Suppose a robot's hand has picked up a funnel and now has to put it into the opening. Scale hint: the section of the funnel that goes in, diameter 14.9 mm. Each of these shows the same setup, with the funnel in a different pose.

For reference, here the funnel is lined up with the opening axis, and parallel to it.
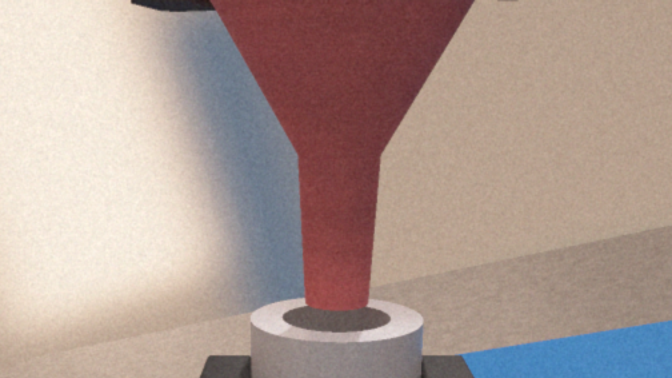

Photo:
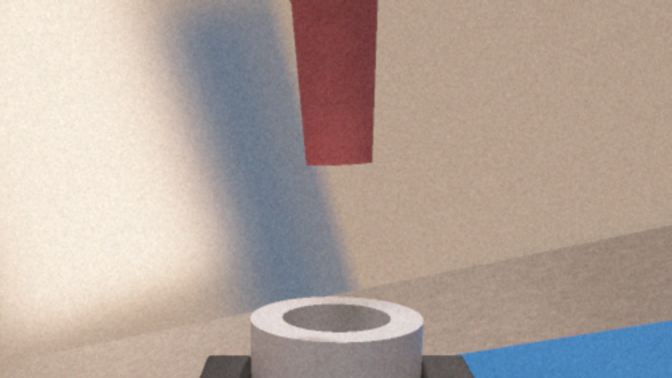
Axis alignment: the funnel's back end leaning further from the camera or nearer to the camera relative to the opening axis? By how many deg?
Further, 1 degree

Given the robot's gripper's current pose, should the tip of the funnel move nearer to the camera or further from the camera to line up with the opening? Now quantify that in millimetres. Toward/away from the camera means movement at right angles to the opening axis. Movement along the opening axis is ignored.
Nearer, 0.4 mm

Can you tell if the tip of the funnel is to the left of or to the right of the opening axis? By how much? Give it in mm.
0.0 mm
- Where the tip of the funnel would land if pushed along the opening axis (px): (336, 316)
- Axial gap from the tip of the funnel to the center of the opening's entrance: 28.4 mm

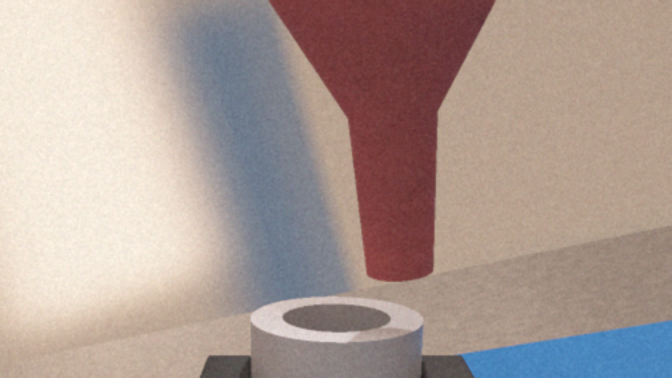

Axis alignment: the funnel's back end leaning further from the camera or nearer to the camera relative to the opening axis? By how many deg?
Nearer, 6 degrees

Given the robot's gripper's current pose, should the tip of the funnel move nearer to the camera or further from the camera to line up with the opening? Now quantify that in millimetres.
Further, 4.7 mm

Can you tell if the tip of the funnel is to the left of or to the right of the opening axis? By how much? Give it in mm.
Right, 11.4 mm
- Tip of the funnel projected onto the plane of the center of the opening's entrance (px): (397, 325)
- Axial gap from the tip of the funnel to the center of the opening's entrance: 10.1 mm

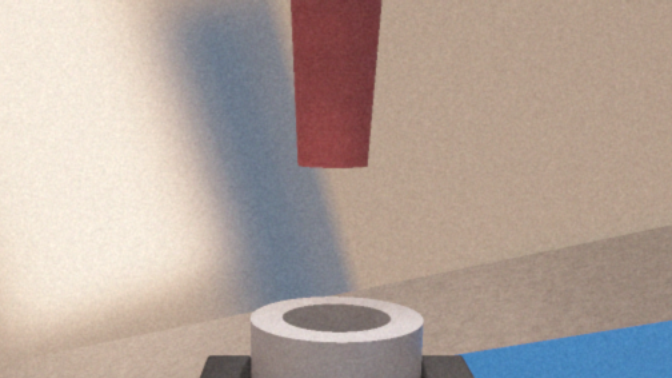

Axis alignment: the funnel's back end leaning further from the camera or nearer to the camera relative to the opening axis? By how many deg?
Further, 1 degree

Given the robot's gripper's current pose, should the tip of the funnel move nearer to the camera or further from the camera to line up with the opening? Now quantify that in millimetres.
Further, 7.3 mm

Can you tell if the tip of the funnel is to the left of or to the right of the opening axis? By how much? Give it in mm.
Left, 1.1 mm
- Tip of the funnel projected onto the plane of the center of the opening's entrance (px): (330, 327)
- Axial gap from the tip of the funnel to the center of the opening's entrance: 28.7 mm
